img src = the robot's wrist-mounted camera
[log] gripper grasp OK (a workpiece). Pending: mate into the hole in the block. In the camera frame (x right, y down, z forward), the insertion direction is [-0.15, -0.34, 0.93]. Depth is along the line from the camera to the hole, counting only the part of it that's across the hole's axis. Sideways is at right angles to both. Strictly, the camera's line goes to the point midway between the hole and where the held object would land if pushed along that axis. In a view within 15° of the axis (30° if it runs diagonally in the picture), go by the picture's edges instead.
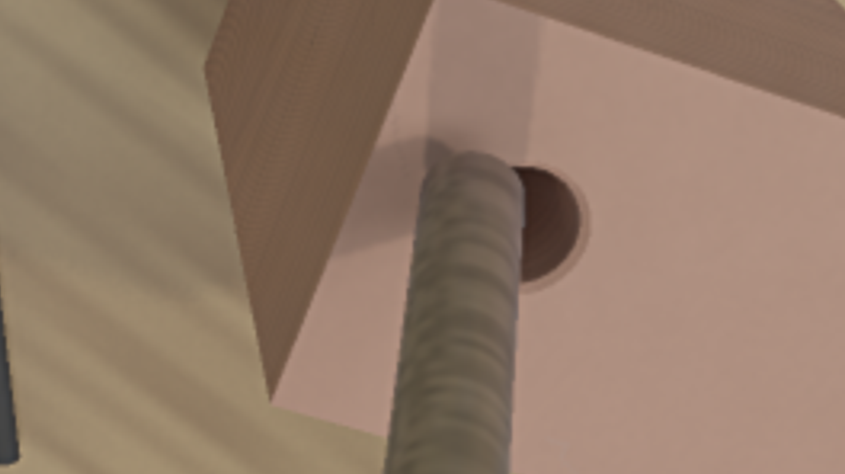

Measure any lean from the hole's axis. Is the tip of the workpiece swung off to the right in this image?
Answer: Yes.
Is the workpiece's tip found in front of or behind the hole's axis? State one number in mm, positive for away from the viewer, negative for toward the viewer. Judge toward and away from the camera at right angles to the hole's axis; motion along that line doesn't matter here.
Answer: -5
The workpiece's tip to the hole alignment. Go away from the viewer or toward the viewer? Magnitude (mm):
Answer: 5 mm away
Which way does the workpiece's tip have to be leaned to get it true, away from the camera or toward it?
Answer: Away
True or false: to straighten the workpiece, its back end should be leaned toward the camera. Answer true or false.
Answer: true
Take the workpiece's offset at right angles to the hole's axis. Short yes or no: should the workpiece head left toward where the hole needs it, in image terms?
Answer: No
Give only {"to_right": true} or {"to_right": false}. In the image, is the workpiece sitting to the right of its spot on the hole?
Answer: {"to_right": false}
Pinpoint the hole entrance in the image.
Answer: (519, 228)
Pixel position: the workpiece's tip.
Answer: (472, 191)
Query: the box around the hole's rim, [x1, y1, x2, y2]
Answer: [456, 169, 582, 287]
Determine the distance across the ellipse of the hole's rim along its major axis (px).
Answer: 128
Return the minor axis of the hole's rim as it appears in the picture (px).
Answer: 115
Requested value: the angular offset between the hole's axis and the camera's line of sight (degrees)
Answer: 25.9
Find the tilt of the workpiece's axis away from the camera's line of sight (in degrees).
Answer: 29.6
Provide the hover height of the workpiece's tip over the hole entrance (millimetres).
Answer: 3
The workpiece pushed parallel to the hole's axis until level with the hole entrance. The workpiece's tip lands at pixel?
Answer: (464, 173)
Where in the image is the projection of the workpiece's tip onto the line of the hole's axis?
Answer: (528, 247)
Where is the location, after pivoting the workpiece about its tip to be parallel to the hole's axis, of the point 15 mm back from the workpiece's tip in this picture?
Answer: (522, 301)
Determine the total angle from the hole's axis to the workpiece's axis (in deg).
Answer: 14.4
